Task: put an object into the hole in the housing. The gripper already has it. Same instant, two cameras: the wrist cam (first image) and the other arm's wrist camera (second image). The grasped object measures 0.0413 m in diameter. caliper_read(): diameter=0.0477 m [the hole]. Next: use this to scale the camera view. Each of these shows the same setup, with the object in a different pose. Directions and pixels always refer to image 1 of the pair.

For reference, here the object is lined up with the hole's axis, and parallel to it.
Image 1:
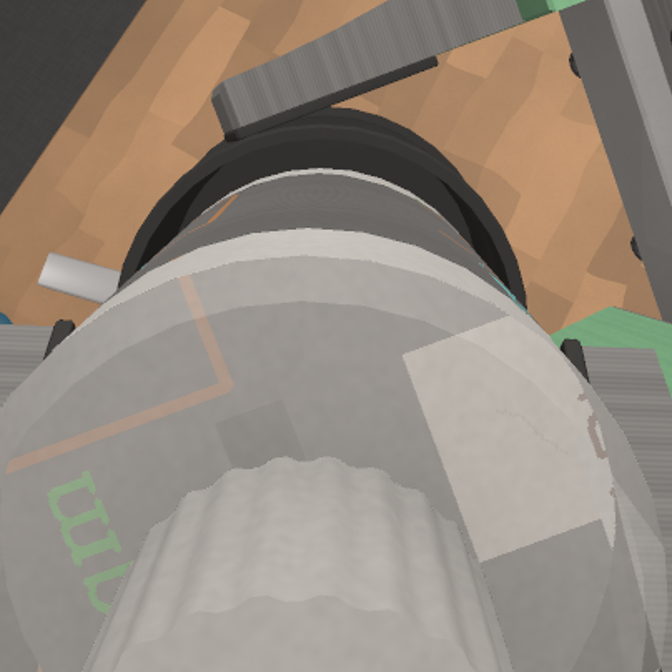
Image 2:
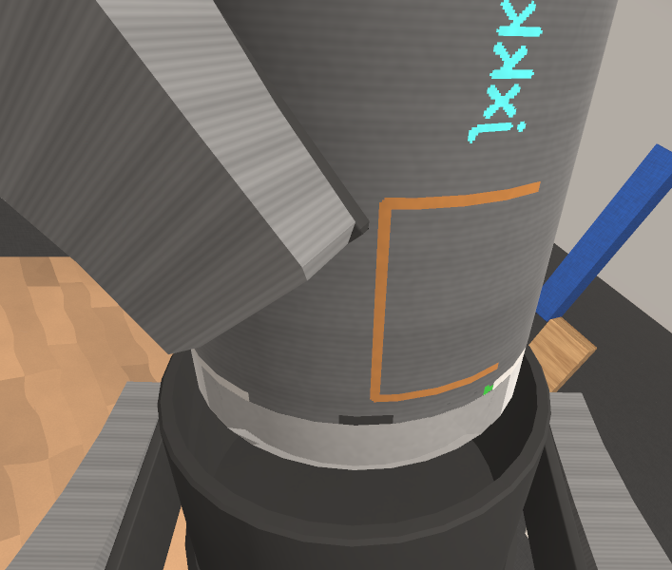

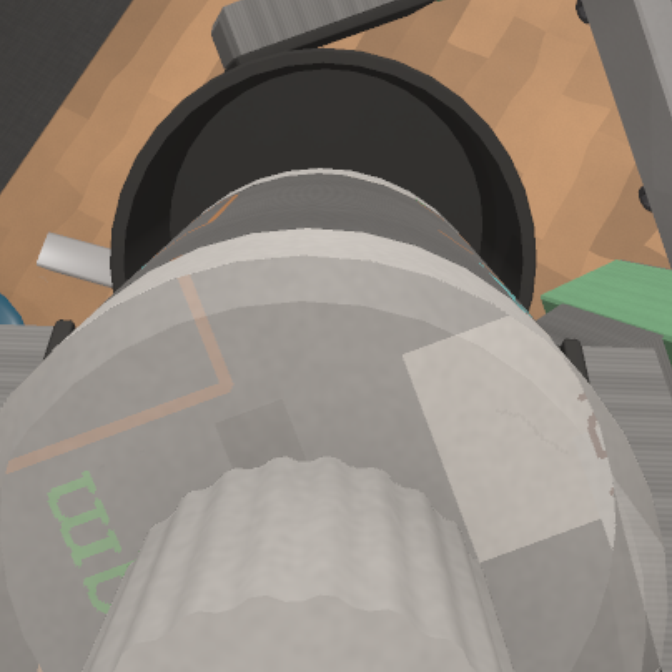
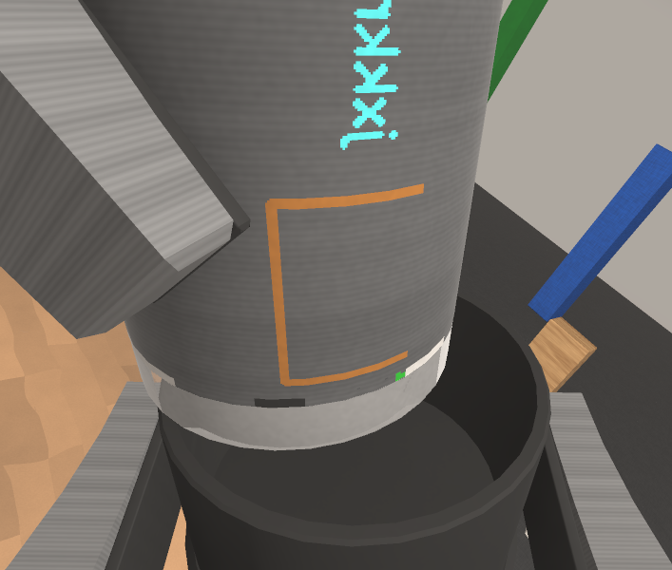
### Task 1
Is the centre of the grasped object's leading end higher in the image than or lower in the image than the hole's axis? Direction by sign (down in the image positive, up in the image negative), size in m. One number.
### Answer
0.009

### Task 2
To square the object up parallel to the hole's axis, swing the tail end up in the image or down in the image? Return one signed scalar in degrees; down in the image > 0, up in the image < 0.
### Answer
0

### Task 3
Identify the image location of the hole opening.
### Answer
(324, 263)

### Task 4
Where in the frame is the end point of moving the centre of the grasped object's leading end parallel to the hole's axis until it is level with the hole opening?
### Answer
(321, 337)

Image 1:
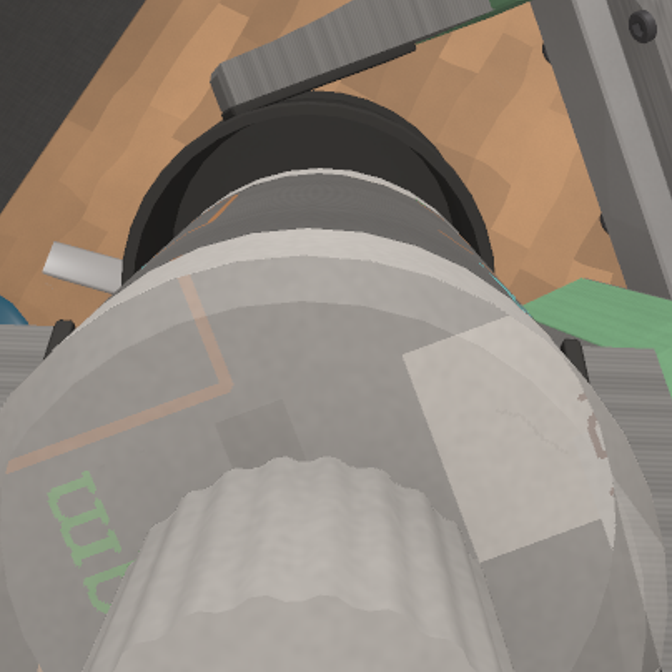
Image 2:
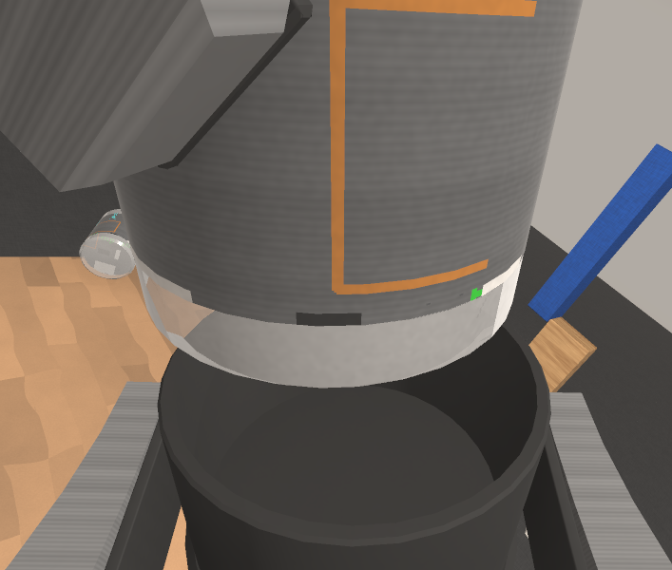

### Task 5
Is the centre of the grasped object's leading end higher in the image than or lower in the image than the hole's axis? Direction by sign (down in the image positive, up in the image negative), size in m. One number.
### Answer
0.003

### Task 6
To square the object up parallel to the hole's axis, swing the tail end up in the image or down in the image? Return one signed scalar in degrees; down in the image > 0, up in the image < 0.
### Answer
0

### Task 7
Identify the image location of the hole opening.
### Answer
(309, 289)

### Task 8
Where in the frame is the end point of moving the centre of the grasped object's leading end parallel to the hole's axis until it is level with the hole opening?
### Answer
(323, 308)

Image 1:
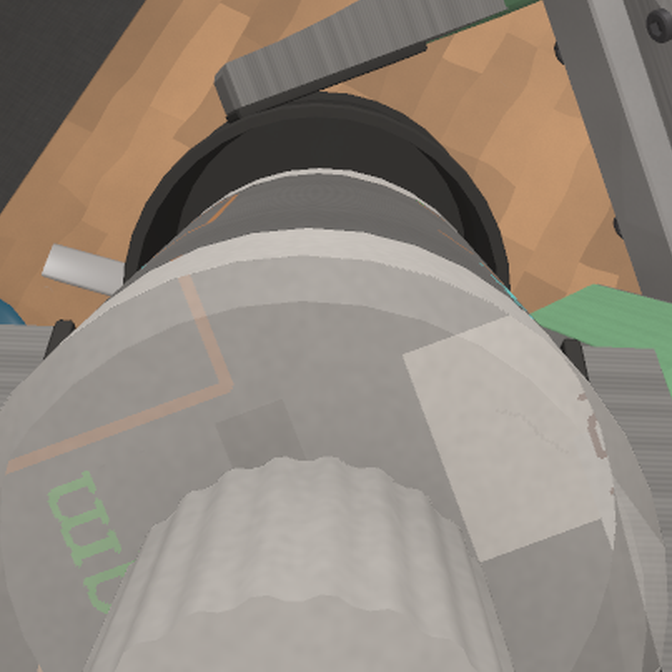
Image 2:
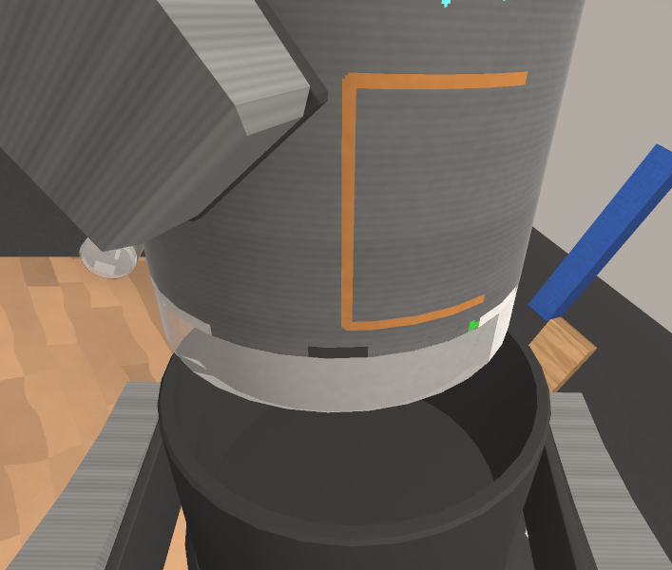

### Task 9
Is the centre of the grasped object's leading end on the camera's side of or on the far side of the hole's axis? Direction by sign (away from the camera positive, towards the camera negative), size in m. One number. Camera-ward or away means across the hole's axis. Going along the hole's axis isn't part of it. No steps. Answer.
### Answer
0.002

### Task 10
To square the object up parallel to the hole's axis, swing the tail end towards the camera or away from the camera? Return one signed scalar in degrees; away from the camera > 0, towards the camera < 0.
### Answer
0

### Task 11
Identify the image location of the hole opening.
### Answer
(317, 298)

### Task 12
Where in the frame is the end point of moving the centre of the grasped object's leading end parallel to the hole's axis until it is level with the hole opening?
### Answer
(322, 316)
